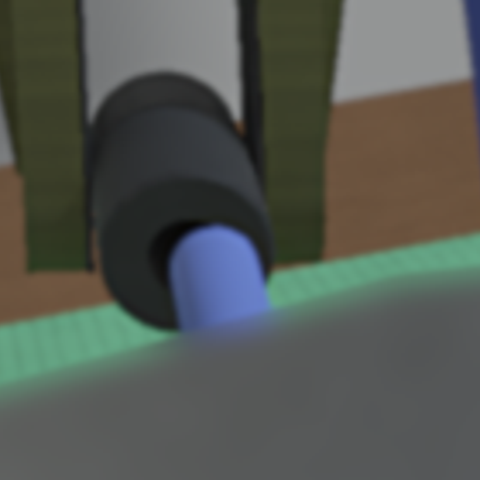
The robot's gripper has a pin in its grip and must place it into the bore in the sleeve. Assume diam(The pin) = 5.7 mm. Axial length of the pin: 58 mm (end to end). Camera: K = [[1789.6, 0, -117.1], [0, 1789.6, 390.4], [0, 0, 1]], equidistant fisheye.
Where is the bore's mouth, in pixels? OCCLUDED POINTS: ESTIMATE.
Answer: x=187, y=256

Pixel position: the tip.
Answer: x=214, y=268

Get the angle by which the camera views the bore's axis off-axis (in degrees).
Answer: 23.5

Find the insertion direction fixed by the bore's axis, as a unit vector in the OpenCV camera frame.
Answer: [0.07, -0.46, 0.89]

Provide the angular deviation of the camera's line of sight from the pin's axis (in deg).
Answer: 24.1

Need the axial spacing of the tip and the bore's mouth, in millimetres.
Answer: 14.1

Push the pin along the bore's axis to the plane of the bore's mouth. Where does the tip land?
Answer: x=195, y=192

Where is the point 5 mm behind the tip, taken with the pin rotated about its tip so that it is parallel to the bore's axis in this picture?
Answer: x=221, y=299

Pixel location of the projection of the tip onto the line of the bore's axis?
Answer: x=204, y=338

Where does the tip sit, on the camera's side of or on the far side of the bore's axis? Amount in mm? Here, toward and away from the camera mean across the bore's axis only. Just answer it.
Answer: 4.8 mm to the camera's side

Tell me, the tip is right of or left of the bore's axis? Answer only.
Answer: Right

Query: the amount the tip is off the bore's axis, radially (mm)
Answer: 5.1

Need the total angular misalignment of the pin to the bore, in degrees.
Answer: 0.0
